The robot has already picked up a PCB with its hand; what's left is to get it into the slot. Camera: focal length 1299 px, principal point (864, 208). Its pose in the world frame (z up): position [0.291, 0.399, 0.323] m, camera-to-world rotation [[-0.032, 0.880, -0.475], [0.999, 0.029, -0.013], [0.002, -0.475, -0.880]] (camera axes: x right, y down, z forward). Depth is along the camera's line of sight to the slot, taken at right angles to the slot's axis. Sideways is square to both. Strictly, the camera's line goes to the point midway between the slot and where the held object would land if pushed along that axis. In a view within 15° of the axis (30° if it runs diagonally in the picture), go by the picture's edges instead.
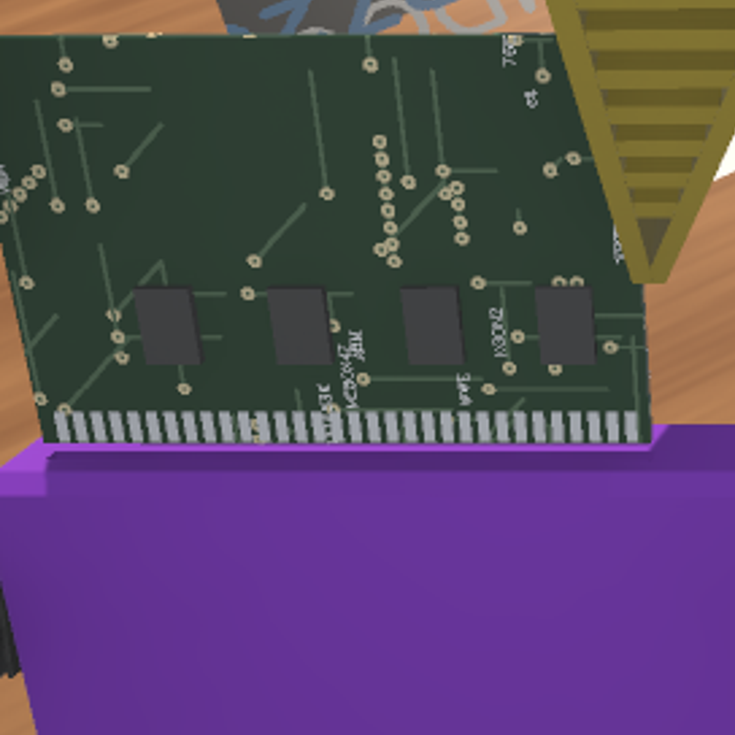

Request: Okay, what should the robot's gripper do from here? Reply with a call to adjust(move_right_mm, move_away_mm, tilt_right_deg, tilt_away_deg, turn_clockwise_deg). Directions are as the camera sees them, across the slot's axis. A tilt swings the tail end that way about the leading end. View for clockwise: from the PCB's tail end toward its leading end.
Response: adjust(0.0, 0.0, 0, 0, 0)
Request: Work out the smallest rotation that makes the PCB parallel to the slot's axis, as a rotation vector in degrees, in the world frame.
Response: [0, 0, 0]
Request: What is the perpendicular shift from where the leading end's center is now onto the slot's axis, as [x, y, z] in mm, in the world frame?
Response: [0.0, 0.0, 0.0]
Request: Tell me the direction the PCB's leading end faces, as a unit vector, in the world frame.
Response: [0.70, 0.03, -0.72]
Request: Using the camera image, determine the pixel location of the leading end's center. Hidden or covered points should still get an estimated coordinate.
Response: (349, 441)
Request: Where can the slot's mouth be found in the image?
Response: (351, 455)
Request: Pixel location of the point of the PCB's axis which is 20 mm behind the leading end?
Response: (325, 269)
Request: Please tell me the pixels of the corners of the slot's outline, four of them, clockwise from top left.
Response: (53, 459), (63, 451), (647, 451), (644, 460)
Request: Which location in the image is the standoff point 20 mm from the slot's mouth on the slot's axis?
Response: (328, 285)
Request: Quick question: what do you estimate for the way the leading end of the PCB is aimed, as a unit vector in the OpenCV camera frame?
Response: [0.00, 0.95, 0.30]
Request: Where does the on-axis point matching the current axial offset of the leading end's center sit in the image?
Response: (349, 441)
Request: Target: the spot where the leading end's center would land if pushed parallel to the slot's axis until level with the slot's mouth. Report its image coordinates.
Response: (351, 455)
